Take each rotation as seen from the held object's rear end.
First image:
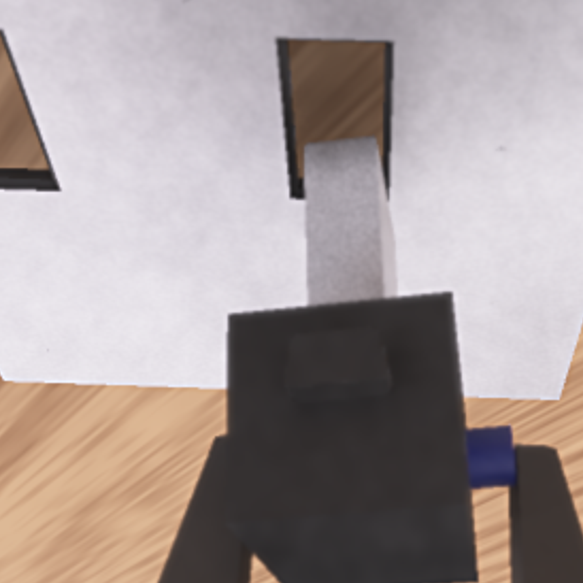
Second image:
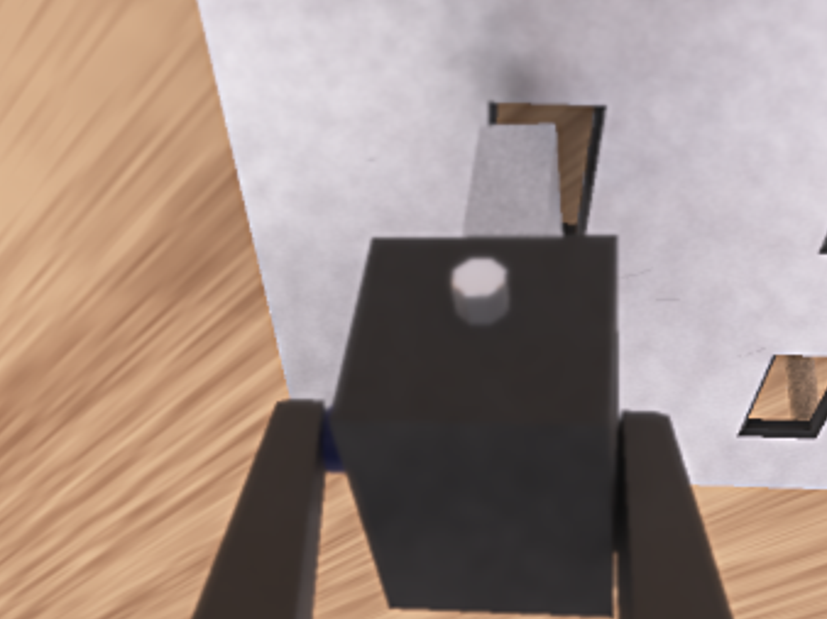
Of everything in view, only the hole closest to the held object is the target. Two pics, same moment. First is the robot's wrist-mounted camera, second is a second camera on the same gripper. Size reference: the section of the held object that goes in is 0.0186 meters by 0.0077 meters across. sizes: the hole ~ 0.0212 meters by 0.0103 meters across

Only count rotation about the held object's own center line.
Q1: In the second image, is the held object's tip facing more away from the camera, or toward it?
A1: Away
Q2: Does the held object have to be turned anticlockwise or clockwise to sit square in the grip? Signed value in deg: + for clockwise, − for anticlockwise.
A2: +7
